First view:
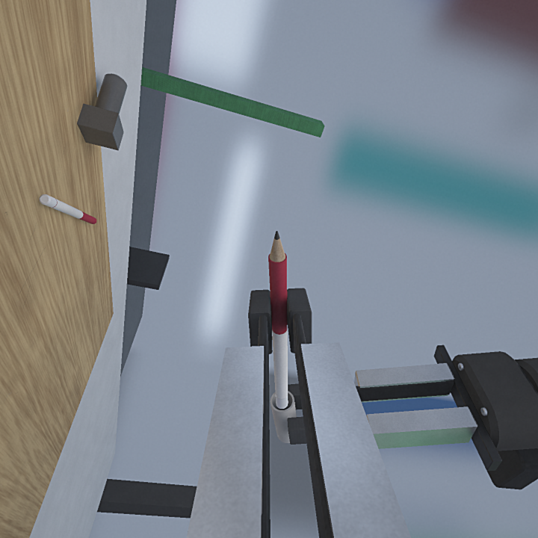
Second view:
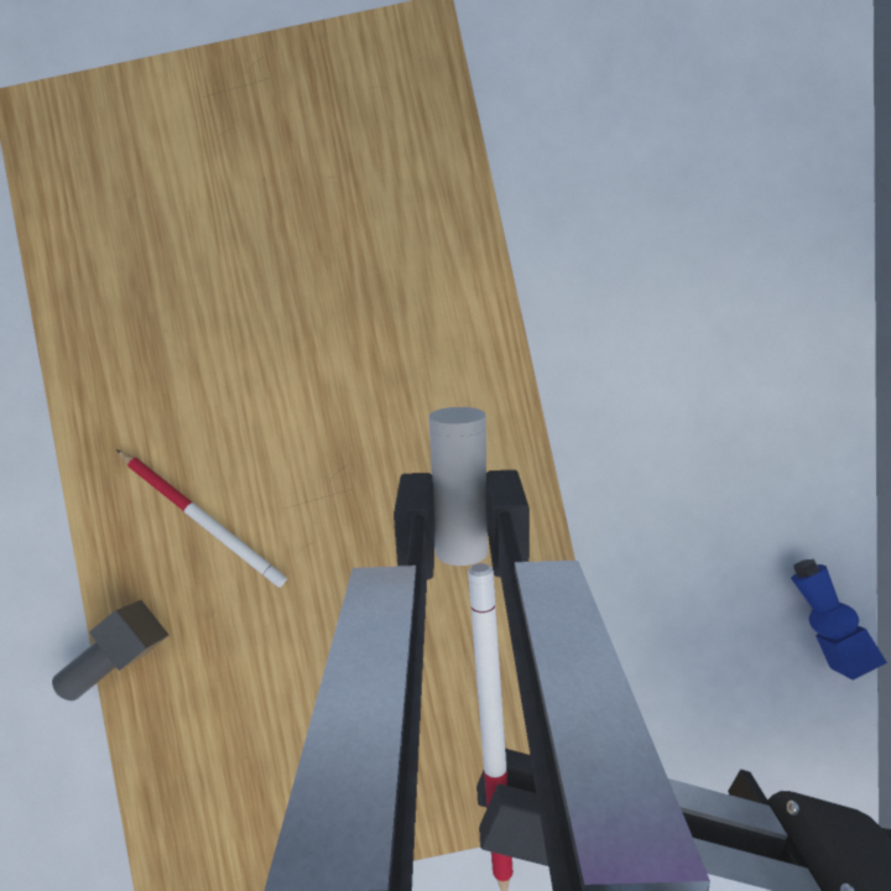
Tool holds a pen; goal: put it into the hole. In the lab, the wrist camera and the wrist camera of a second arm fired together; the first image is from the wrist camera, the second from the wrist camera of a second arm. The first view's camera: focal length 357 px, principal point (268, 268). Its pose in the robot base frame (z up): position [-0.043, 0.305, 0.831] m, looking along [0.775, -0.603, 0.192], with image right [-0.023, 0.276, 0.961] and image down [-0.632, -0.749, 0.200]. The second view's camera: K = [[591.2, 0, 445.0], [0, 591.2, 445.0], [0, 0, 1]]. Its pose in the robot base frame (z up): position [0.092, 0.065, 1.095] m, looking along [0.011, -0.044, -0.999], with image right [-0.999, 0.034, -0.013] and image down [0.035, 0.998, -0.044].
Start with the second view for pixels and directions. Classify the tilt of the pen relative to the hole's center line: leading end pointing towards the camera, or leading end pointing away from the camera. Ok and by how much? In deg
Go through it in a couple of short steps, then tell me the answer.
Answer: Leading end at (480, 567)
50 mm back along its center line: (489, 698)
If it were straight, that would be at (482, 690)
The difference has a component of 7.9 px towards the camera
At about 2.13 px/mm, that's 7.9 / 2.13 = 3.7 mm
Its rear end leans asin(3.7 / 50) = 4° that way, so its leading end points away from the camera
Answer: away, 4 degrees
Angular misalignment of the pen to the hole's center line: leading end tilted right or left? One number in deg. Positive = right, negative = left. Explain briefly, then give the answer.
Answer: Leading end at (480, 567)
50 mm back along its center line: (489, 698)
If it were straight, that would be at (482, 690)
The difference has a component of 7.0 px right
At about 2.87 px/mm, that's 7.0 / 2.87 = 2.4 mm
Its rear end leans asin(2.4 / 50) = 3° that way, so its leading end points left
Answer: -3
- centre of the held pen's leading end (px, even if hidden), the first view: (281, 403)
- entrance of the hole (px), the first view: (282, 400)
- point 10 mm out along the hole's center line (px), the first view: (280, 392)
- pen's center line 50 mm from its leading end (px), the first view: (280, 361)
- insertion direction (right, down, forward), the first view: [0.12, 0.77, 0.63]
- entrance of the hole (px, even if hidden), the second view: (461, 551)
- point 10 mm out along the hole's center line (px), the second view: (462, 578)
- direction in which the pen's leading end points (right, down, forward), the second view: [-0.08, -0.96, -0.27]
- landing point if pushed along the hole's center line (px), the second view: (479, 551)
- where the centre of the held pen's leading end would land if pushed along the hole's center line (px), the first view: (282, 408)
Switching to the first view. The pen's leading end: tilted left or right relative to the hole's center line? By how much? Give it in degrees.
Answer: left, 4 degrees
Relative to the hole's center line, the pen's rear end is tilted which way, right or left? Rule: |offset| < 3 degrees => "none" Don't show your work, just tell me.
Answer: right
